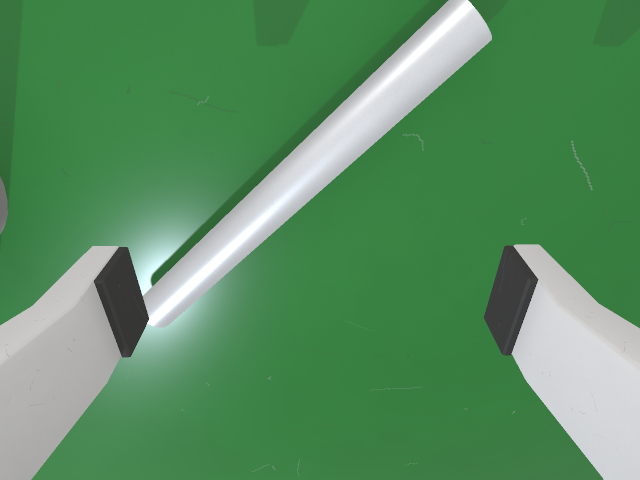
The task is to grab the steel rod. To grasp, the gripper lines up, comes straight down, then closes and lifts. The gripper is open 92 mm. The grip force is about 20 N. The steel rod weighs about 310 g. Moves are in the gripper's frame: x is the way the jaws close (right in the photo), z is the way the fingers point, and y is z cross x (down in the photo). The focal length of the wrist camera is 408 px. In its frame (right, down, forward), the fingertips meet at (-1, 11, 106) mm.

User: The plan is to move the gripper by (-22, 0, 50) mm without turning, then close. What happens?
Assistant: It slips out of the fingers as they lift.

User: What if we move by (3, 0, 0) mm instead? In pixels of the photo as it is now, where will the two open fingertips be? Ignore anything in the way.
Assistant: (150, 284) and (502, 283)
